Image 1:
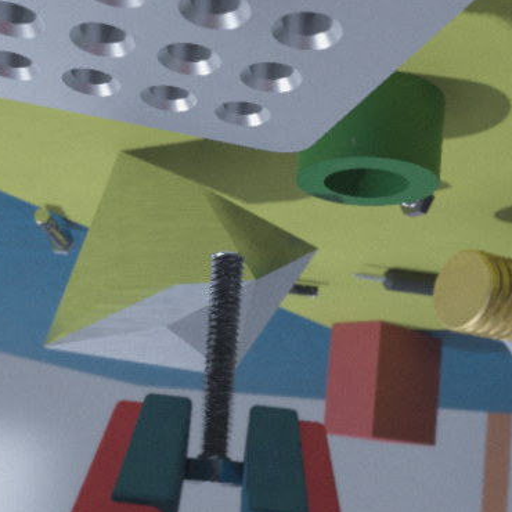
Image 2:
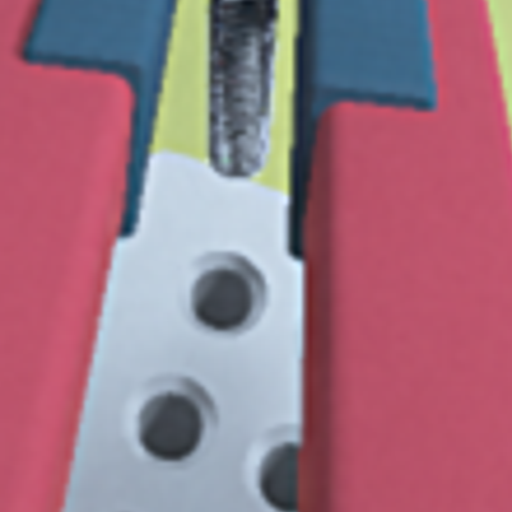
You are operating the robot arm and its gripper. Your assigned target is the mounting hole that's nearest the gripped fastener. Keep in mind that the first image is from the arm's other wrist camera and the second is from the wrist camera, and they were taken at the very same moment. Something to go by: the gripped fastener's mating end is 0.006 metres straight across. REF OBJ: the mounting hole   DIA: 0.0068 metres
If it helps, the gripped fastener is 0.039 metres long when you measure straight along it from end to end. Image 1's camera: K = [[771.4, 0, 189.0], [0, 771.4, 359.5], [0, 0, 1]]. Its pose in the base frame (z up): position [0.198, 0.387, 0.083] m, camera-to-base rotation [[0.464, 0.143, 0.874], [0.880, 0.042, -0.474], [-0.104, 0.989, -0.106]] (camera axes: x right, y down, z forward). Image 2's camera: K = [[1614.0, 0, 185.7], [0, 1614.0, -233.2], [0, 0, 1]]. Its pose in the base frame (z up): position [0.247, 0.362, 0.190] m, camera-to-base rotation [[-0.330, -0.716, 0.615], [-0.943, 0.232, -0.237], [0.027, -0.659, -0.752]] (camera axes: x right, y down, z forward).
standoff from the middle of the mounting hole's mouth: 23.7 mm
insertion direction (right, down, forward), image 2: [-0.03, 0.66, 0.75]
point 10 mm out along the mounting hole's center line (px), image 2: (227, 252)
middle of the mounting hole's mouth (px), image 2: (222, 293)
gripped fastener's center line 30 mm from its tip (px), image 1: (216, 431)
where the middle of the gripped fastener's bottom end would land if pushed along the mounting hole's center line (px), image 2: (226, 260)
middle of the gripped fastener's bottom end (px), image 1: (228, 255)
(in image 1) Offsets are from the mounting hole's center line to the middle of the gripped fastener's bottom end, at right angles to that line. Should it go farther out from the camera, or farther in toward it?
Farther in toward the camera, 3.6 mm.
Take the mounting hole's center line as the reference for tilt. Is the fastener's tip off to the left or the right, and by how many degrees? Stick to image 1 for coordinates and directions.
The left, 2°
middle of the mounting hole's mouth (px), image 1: (242, 114)
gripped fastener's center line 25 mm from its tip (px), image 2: (243, 10)
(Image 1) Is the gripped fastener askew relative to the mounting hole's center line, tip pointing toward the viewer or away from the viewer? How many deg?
away, 1 deg
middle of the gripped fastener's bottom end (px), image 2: (237, 153)
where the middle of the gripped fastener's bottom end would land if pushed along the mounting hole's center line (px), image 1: (241, 122)
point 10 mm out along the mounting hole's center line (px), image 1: (236, 170)
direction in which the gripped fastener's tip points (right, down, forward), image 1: [0.07, -0.99, 0.12]
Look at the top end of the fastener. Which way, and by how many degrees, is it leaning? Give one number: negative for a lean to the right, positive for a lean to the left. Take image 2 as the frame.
+2°
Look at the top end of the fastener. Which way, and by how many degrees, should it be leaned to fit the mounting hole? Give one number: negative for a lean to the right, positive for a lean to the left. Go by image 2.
-2°
